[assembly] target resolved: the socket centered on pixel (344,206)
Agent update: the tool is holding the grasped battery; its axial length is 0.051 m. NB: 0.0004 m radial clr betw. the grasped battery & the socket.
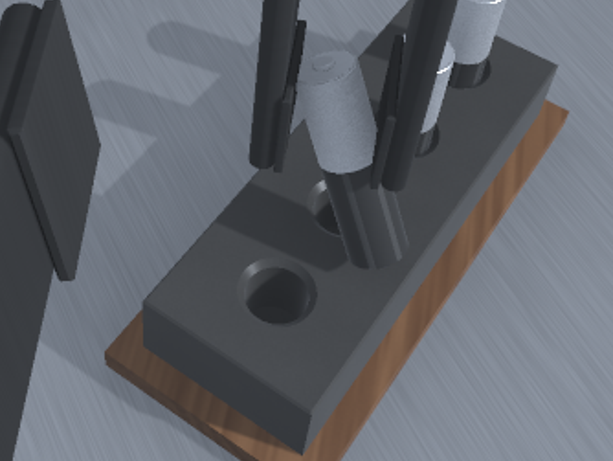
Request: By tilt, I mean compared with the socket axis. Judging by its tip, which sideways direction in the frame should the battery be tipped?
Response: Left
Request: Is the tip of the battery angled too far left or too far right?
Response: Too far right
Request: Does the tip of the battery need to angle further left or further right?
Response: Further left
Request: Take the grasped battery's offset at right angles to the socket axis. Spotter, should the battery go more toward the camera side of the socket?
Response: No
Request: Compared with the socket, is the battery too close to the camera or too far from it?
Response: Too close
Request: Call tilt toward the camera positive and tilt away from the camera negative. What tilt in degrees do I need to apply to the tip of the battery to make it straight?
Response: -15°
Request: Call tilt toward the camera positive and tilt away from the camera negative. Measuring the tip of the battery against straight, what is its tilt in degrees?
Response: +15°
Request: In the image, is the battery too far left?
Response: No
